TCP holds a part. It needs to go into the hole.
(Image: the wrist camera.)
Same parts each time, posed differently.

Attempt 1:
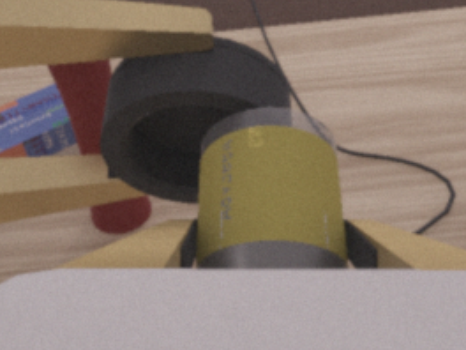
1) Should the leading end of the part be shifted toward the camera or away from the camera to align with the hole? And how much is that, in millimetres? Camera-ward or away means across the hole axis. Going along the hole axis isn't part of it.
Away, 6 mm
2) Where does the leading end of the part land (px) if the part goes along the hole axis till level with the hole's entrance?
(267, 145)
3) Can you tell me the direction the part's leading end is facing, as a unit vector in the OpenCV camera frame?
[0.01, -0.83, 0.55]

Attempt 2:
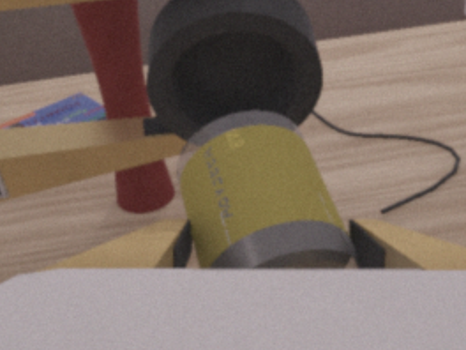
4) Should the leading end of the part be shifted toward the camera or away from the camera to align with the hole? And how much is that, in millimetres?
Toward, 2 mm
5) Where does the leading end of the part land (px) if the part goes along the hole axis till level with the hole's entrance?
(233, 93)
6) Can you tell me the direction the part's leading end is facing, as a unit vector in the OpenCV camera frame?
[-0.24, -0.72, 0.65]

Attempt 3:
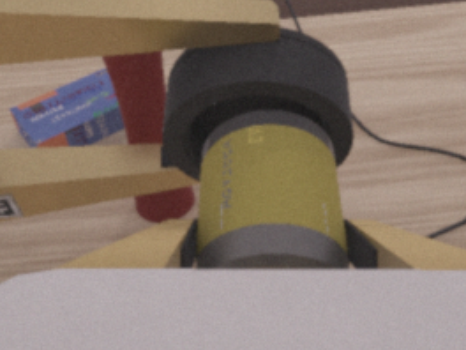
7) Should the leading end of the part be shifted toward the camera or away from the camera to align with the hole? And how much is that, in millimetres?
Away, 1 mm
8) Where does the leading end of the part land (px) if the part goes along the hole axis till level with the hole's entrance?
(267, 143)
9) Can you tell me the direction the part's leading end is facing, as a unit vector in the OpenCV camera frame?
[0.01, -0.74, 0.68]

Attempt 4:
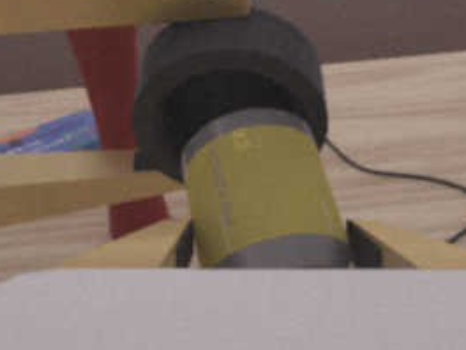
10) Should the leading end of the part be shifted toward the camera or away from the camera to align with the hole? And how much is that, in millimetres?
Toward, 4 mm
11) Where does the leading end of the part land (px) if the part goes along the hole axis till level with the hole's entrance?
(246, 139)
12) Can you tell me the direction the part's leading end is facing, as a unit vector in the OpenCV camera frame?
[-0.19, -0.80, 0.57]

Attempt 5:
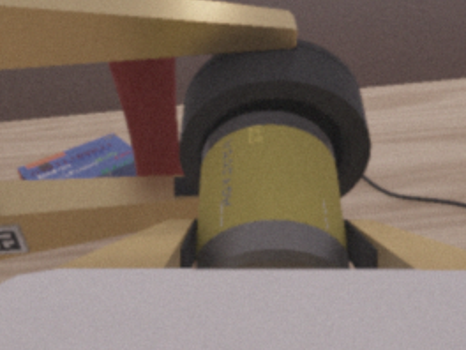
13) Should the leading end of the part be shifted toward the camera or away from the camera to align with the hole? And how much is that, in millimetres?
Away, 1 mm
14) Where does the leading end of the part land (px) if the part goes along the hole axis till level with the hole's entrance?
(267, 155)
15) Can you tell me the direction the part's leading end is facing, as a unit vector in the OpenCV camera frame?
[0.01, -0.71, 0.70]

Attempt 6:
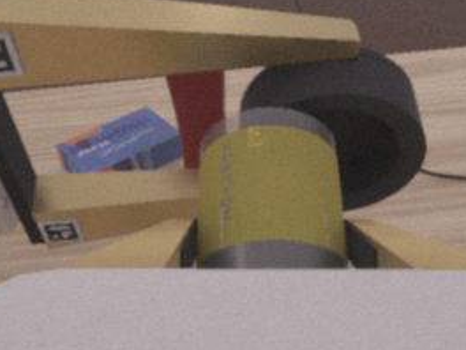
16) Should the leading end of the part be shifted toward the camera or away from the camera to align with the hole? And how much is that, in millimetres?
Away, 16 mm
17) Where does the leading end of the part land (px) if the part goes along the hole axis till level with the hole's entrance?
(267, 135)
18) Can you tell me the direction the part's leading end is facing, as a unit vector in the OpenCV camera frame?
[0.00, -0.83, 0.56]
